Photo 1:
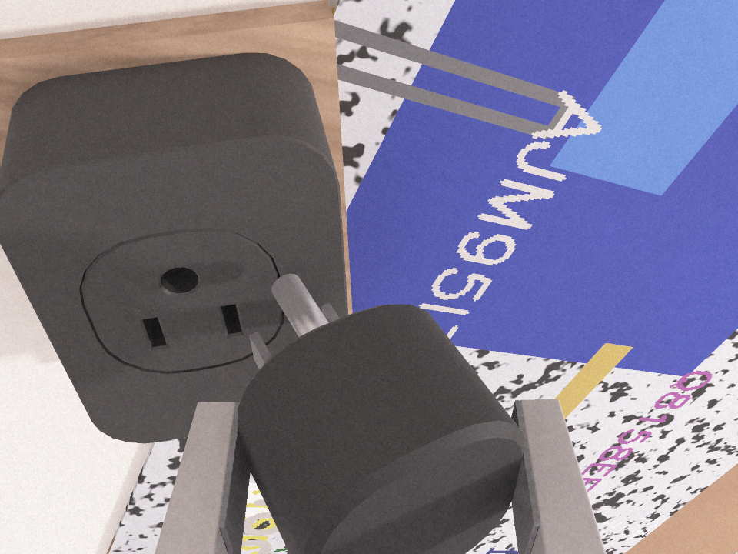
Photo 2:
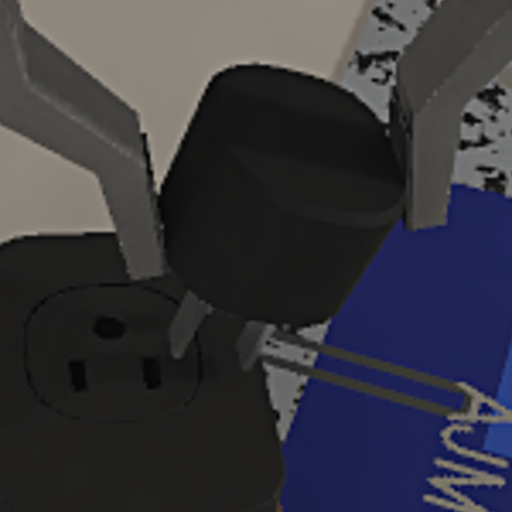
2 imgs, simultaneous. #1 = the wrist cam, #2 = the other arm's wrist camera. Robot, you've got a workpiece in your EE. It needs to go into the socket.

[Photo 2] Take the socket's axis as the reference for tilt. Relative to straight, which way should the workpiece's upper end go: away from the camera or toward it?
Its upper end should go toward the camera.
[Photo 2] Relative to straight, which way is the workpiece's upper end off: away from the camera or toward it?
Its upper end is off away from the camera.
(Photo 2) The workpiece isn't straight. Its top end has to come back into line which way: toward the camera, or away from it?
toward
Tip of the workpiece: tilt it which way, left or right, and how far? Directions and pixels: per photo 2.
16° to the right
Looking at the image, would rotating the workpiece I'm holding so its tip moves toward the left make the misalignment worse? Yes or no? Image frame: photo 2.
Yes
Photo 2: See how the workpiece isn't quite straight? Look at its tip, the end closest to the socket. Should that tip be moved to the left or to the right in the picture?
Right
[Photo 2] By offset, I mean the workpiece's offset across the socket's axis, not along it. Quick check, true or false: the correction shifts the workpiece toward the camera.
True
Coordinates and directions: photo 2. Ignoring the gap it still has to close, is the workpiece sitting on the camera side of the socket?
No
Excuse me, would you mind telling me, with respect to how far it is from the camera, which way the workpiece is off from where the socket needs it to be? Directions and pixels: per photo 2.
Too far from the camera
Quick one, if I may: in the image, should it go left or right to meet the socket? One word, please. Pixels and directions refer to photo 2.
left
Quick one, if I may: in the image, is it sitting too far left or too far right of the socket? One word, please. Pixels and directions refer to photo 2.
right
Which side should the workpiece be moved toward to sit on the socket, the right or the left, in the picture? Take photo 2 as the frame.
left
